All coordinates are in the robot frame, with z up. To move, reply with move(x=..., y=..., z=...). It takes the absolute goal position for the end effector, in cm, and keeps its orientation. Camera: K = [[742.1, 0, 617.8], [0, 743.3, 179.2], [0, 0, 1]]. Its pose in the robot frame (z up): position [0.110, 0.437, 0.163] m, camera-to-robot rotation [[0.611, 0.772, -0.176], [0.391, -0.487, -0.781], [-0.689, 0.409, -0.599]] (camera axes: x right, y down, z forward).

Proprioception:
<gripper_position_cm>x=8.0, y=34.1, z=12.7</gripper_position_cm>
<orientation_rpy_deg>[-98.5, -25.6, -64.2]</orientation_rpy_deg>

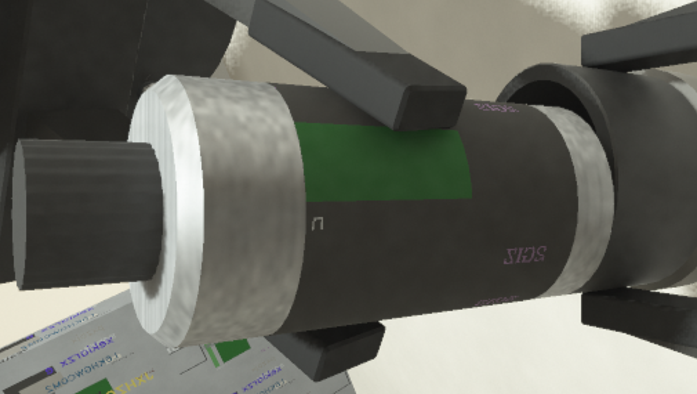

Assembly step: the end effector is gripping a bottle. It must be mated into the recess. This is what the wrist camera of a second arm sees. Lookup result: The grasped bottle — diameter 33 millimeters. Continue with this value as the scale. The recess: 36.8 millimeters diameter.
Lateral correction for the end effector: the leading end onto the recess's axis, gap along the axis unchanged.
move(x=7.3, y=33.7, z=12.6)
